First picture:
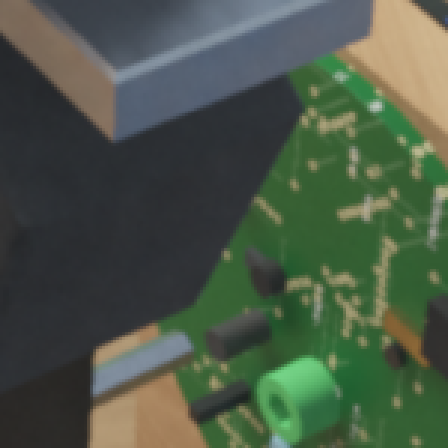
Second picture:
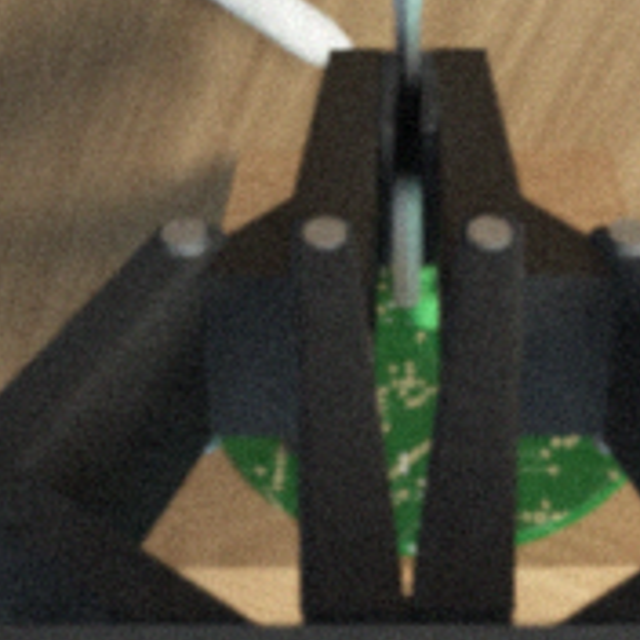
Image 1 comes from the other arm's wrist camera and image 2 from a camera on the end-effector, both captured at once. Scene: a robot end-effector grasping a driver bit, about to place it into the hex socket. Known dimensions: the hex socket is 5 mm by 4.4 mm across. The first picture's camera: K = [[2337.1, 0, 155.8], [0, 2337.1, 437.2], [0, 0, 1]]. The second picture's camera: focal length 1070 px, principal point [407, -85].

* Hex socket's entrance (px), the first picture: [278, 410]
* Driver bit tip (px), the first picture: [185, 345]
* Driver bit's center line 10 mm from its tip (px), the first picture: [111, 379]
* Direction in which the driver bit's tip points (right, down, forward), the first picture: [0.83, -0.39, 0.40]
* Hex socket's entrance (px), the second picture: [430, 283]
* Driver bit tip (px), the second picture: [407, 300]
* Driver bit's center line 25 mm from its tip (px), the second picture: [407, 167]
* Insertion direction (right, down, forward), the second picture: [0.00, 0.93, 0.38]
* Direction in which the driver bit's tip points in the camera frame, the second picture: [0.00, 0.93, 0.38]
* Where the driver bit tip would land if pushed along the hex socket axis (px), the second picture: [407, 387]
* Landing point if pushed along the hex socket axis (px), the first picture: [314, 286]
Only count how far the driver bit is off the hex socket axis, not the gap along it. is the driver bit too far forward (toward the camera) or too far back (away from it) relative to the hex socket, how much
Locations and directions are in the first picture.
too far forward, 22 mm
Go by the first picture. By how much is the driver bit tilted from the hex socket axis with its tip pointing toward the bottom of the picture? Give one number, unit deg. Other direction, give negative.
0
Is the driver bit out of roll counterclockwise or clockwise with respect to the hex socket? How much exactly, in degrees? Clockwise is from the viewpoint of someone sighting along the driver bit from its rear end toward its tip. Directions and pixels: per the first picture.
Can't tell exactly from this view: somewhere between 14° clockwise and 22° counterclockwise. I'd look again from closer, or from another side.
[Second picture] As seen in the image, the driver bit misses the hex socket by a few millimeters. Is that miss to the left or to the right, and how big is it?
To the left, 4 mm
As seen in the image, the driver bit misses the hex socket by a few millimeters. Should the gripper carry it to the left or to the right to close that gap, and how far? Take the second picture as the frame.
To the right, 4 mm
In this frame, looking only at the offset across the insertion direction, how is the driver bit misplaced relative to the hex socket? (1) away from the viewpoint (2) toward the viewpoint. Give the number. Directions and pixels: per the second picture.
2
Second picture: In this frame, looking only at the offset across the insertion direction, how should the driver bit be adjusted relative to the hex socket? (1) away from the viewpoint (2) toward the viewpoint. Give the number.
1
